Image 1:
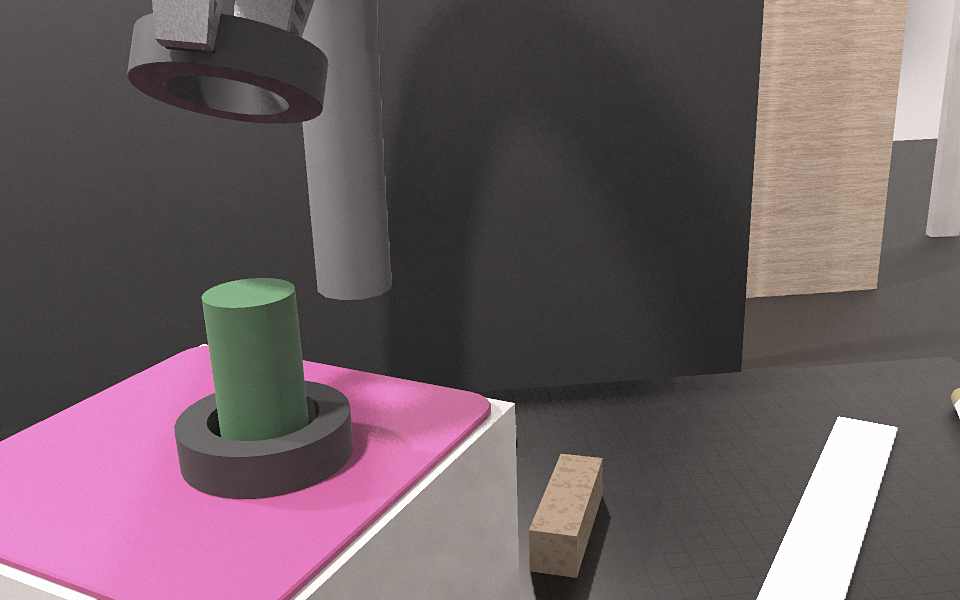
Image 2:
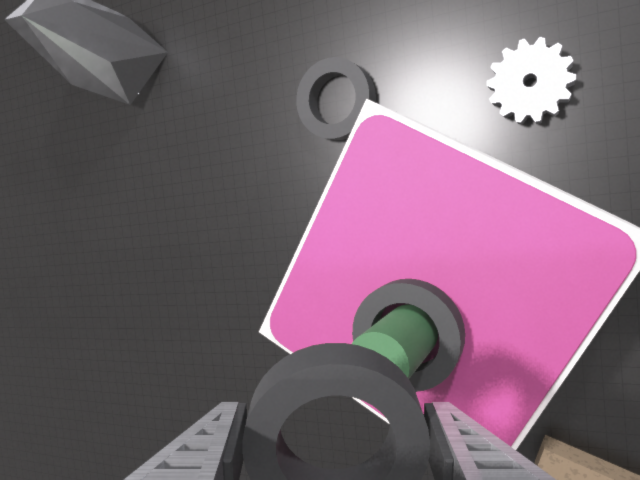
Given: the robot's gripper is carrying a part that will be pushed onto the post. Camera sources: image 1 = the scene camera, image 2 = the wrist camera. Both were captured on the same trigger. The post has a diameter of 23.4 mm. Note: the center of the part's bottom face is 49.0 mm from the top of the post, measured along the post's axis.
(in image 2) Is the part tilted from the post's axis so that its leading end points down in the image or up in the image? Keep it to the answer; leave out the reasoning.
up
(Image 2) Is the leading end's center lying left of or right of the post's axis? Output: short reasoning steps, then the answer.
Leading end at [334, 421], post at [377, 364]
Gap along the axis ≈ 49.0 mm
Pushed straight on, it lands at [389, 364]
Its miss has a component of 12.1 px right
Scale that way ≈ 2.73 px/mm
Offset = 12.1 / 2.73 = 4.4 mm
=> right
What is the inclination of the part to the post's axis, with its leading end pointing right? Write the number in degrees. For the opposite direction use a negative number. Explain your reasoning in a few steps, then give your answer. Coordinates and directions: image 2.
Leading end at [334, 421]
10 mm back along its center line: [335, 444]
If it were straight, that would be at [319, 437]
The difference has a component of 15.5 px right
At about 3.74 px/mm, that's 15.5 / 3.74 = 4.1 mm
Its rear end leans asin(4.1 / 10) = 24° that way, so its leading end points left
=> -24
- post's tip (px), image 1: [248, 292]
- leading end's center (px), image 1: [227, 96]
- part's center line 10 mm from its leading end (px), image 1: [232, 56]
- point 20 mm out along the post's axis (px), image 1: [239, 216]
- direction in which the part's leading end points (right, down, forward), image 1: [-0.11, 0.99, -0.09]
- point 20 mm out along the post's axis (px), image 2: [357, 383]
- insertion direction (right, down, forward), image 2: [0.42, -0.10, 0.90]
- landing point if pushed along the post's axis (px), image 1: [250, 286]
